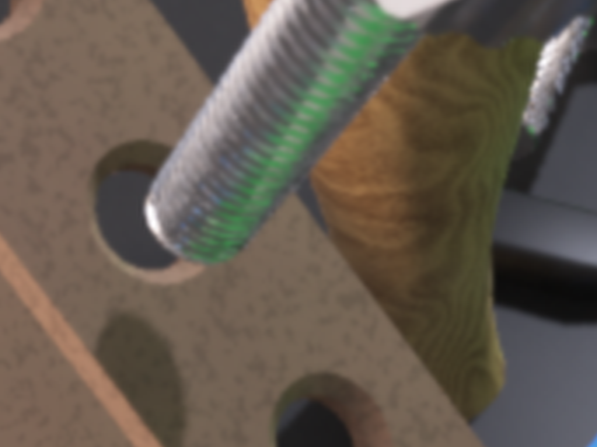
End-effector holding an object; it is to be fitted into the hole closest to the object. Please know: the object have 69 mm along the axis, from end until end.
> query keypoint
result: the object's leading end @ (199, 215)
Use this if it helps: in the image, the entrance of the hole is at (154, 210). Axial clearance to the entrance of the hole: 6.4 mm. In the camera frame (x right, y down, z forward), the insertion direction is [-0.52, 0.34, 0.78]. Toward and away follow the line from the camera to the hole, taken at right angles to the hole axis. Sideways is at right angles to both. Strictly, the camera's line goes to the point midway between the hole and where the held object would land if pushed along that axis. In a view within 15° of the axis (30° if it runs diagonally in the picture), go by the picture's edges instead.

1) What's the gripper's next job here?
Tilt the object's back end 11° down in the image and 6° away from the camera, pivoting on its leading end. Move the object 3 mm up in the image. Then push it straight in.
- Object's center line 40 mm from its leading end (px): (345, 19)
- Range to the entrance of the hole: 16.6 cm
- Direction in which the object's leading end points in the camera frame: [-0.35, 0.44, 0.83]
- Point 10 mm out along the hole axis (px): (199, 180)
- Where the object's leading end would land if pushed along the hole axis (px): (170, 233)
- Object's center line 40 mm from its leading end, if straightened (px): (427, 69)
